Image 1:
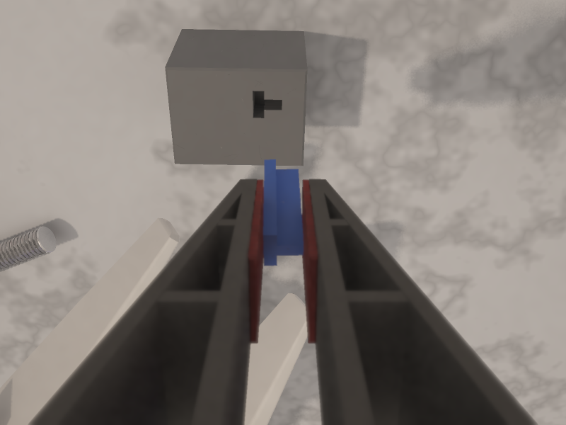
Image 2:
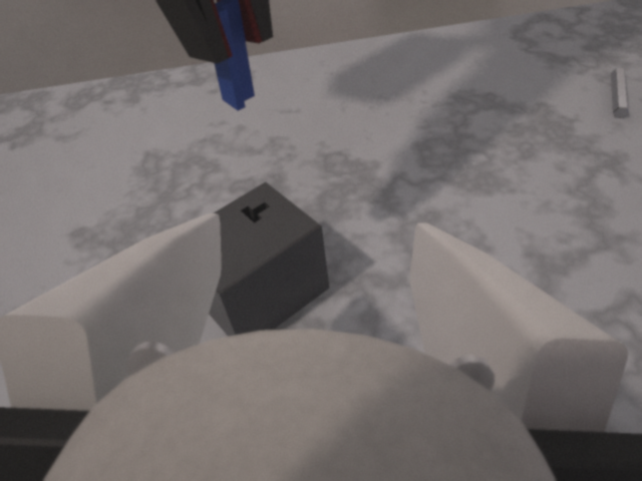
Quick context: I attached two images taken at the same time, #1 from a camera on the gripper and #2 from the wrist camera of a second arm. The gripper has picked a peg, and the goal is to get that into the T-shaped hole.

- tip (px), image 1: (281, 173)
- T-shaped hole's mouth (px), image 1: (267, 104)
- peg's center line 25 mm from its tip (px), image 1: (283, 237)
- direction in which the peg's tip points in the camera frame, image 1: [-0.02, -0.60, 0.80]
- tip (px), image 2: (241, 99)
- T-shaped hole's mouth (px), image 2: (257, 210)
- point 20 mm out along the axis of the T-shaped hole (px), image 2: (246, 167)
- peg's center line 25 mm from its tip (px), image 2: (225, 19)
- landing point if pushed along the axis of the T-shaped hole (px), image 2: (265, 202)
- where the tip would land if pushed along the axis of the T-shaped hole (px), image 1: (281, 101)
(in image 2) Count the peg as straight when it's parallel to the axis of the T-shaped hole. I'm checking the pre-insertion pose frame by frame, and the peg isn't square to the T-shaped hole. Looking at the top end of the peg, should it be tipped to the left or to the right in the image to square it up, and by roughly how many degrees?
To the left, about 2°
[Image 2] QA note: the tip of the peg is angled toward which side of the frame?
Left
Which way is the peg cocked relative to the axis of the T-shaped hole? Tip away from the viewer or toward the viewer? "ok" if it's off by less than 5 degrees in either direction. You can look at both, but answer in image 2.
ok
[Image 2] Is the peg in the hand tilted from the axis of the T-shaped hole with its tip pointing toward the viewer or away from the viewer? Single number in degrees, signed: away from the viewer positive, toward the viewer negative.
+1
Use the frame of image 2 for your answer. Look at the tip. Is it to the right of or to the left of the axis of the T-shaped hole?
right
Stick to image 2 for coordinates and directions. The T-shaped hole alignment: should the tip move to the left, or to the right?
left
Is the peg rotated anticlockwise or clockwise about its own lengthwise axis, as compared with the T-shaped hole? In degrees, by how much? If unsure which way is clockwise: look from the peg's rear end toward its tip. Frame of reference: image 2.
anticlockwise, 1 degree
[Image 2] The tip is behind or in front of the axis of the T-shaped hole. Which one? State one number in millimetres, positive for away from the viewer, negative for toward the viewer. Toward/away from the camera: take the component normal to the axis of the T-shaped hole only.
+3.1
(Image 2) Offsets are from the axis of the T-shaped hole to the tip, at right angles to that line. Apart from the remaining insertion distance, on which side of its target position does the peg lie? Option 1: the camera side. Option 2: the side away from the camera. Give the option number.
2
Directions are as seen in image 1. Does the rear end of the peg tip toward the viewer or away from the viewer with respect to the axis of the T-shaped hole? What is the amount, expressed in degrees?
away, 2 degrees
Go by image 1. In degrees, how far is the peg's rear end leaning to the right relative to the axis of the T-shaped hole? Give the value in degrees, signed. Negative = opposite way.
+1
